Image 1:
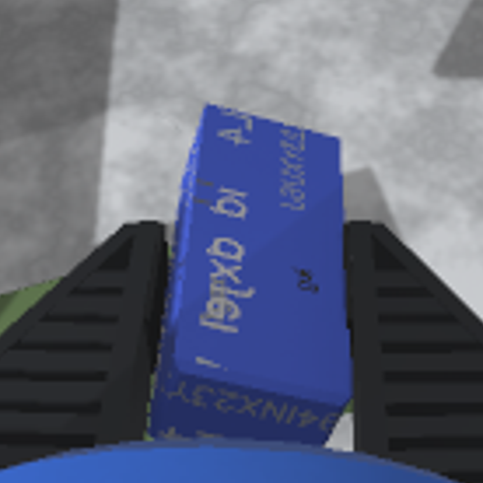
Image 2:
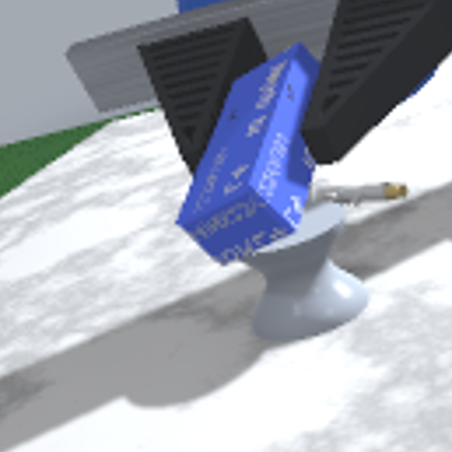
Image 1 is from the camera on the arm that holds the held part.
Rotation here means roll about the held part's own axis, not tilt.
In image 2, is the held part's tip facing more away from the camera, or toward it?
toward
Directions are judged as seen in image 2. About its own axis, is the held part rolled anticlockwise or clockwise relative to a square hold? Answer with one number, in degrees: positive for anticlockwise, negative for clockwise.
18
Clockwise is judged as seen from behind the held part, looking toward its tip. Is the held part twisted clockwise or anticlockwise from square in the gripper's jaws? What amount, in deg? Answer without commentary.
18° clockwise
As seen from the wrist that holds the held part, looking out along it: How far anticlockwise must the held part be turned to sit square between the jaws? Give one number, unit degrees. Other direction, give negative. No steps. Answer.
18
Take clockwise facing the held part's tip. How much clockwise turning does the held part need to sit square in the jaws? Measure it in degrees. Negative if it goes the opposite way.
18
